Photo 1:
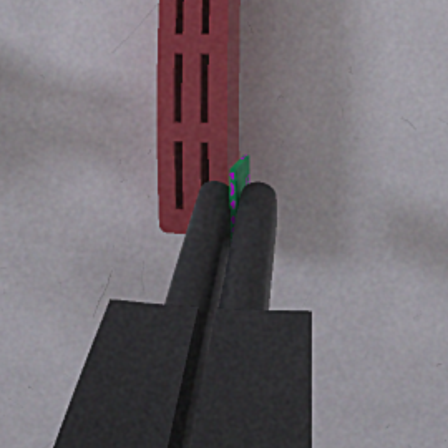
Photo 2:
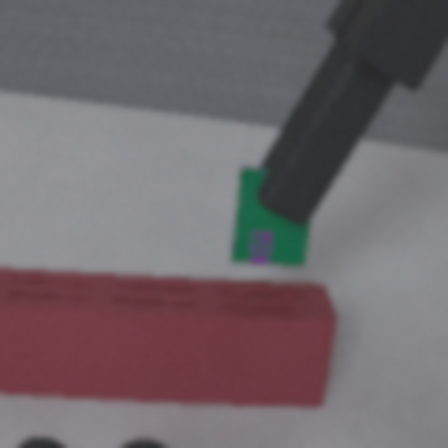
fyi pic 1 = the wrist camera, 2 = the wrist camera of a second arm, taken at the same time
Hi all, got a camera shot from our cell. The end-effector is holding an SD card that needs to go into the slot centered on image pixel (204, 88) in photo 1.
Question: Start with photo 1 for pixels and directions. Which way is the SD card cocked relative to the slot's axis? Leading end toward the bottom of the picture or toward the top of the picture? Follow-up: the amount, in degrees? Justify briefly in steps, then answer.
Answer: Leading end at (246, 188)
30 mm back along its center line: (234, 208)
If it were straight, that would be at (234, 206)
The difference has a component of 1.5 px toward the bottom of the picture
At about 3.28 px/mm, that's 1.5 / 3.28 = 0.5 mm
Its tail end leans asin(0.5 / 30) = 1° that way, so its leading end points toward the top of the picture
Final answer: 1° up
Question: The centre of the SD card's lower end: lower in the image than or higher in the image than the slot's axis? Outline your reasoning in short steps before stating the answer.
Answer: Leading end at (246, 188), slot at (204, 88)
Gap along the axis ≈ 2.5 mm
Pushed straight in, it lands at (247, 187)
Its miss has a component of 98.9 px toward the bottom of the picture
Scale that way ≈ 2.82 px/mm
Offset = 98.9 / 2.82 = 35.1 mm
Final answer: Lower
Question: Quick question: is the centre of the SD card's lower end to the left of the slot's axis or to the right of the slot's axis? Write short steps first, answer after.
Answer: Leading end at (246, 188), slot at (204, 88)
Gap along the axis ≈ 2.5 mm
Pushed straight in, it lands at (247, 187)
Its miss has a component of 42.8 px to the right
Scale that way ≈ 2.79 px/mm
Offset = 42.8 / 2.79 = 15.3 mm
Final answer: Right
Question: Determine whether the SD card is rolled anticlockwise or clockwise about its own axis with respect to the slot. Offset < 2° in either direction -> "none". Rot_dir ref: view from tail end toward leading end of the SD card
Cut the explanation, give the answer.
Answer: none
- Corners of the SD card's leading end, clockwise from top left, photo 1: (243, 155), (249, 155), (250, 222), (244, 221)
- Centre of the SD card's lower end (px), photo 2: (267, 264)
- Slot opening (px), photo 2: (157, 287)
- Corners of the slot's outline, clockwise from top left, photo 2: (117, 283), (197, 287), (197, 291), (117, 287)
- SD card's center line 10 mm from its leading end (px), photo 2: (271, 235)
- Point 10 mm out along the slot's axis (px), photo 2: (159, 257)
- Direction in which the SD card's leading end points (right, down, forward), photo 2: [-0.10, 0.93, 0.36]
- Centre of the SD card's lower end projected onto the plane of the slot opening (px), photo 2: (266, 271)
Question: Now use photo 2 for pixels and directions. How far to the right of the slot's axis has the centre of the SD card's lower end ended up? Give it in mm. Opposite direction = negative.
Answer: 33.6
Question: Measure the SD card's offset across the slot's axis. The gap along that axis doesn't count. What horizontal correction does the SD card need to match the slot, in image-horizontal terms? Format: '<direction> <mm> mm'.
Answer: left 33.6 mm
